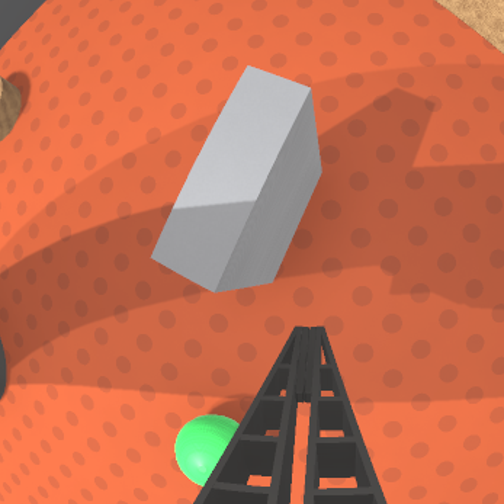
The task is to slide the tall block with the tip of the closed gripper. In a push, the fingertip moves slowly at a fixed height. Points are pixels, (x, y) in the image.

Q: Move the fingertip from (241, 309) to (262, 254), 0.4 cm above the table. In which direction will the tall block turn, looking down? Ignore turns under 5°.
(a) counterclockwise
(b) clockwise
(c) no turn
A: c
